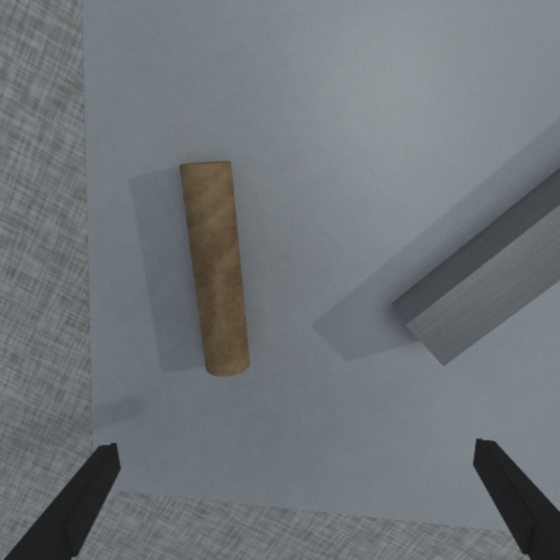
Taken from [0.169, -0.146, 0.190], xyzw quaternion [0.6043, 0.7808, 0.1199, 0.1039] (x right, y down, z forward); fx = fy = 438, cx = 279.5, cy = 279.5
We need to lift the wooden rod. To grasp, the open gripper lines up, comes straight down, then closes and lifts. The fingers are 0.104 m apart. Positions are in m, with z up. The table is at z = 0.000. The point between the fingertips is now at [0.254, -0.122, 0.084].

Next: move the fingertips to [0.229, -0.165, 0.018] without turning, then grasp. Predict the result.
It slips out of the fingers as they lift.

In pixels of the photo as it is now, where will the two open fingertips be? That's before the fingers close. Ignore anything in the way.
[81, 274] and [331, 268]

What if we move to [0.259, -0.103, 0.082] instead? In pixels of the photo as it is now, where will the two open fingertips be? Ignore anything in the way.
[178, 475] and [520, 471]

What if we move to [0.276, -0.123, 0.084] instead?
[103, 509] and [440, 506]

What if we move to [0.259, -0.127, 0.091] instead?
[90, 481] and [458, 478]

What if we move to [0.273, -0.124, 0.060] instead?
[129, 449] and [418, 445]
